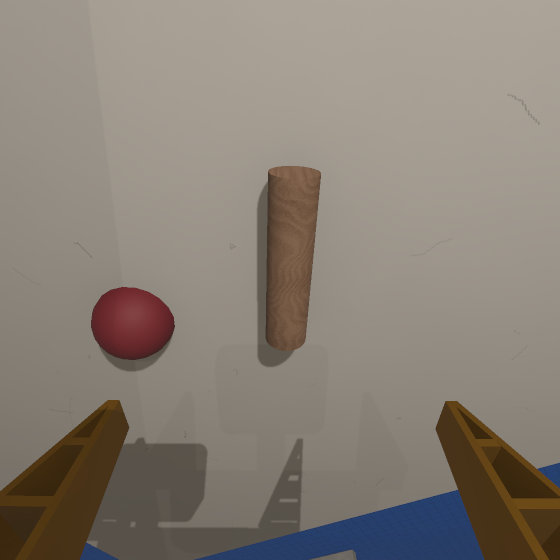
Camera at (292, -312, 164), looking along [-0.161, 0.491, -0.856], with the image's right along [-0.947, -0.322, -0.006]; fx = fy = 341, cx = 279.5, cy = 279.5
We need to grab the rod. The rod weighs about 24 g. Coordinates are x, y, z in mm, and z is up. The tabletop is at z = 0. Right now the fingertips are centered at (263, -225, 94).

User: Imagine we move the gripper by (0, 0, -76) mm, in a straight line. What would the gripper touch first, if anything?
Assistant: Nothing

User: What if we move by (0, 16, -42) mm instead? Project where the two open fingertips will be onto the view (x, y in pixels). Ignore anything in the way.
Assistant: (158, 354) and (383, 355)

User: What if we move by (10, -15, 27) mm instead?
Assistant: (40, 467) and (487, 469)

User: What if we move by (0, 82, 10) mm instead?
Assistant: (95, 557) and (339, 559)

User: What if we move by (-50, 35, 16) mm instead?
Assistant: (241, 546) and (527, 548)

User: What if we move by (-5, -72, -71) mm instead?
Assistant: (227, 150) and (481, 149)

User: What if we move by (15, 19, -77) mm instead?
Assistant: (148, 305) and (337, 306)

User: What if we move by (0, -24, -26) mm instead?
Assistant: (160, 307) and (449, 308)

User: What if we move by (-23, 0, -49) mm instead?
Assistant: (219, 333) and (442, 333)
